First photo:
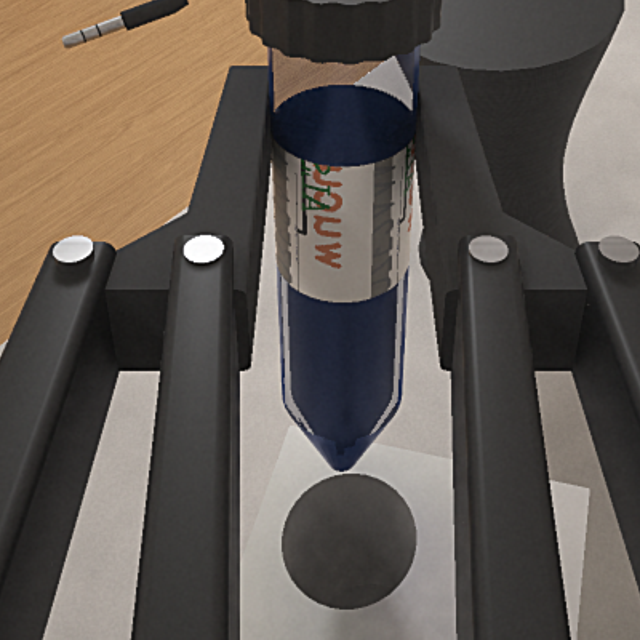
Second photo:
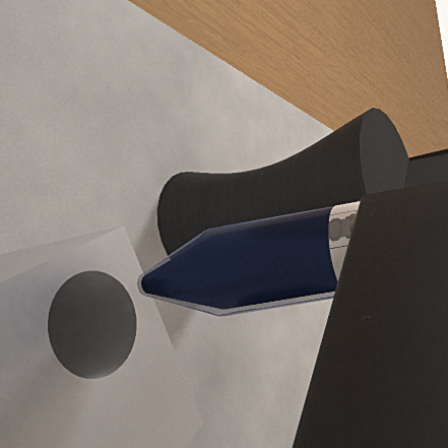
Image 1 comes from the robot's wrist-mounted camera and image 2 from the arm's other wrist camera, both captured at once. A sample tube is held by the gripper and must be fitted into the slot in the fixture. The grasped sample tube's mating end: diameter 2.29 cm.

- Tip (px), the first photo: (341, 459)
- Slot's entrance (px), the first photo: (348, 537)
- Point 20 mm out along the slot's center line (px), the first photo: (338, 483)
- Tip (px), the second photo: (144, 284)
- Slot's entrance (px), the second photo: (95, 323)
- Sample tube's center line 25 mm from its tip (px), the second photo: (234, 269)
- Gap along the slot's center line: 7.1 mm
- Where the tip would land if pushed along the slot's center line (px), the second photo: (122, 289)
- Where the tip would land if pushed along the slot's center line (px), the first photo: (345, 478)

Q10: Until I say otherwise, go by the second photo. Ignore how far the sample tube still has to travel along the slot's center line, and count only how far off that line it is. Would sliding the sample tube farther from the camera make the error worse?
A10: Yes

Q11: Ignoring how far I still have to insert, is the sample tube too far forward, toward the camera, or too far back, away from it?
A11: It's too far back.

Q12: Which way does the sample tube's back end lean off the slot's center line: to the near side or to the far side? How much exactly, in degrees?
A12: 8.7° to the far side

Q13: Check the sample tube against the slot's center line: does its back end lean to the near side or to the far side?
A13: Far side
